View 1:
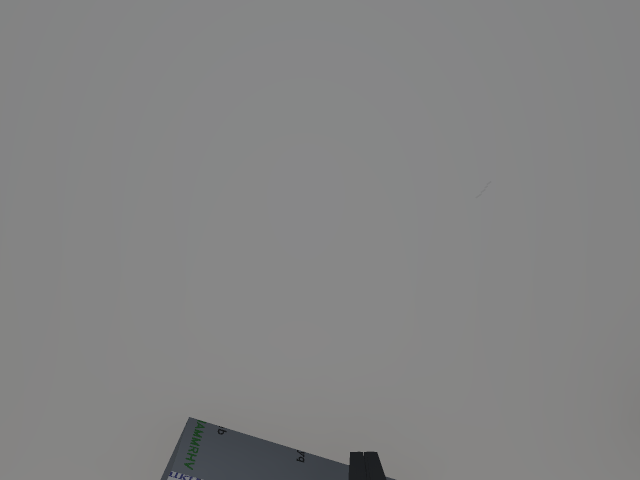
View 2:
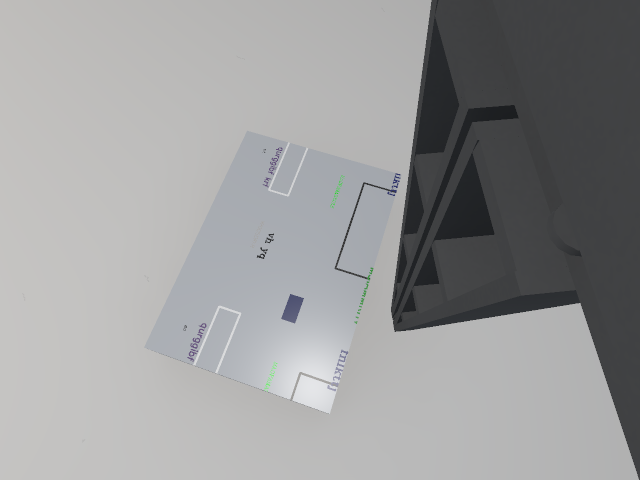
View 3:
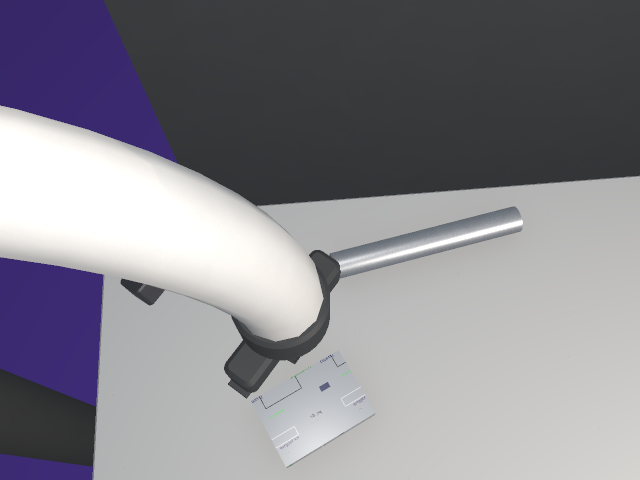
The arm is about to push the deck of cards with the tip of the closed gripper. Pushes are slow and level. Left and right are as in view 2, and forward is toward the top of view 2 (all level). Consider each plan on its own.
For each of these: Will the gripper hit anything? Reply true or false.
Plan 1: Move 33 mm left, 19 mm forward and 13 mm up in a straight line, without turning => true
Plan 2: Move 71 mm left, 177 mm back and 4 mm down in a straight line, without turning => false
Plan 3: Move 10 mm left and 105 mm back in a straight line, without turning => false
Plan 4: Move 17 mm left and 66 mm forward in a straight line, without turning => true
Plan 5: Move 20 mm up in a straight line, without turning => false
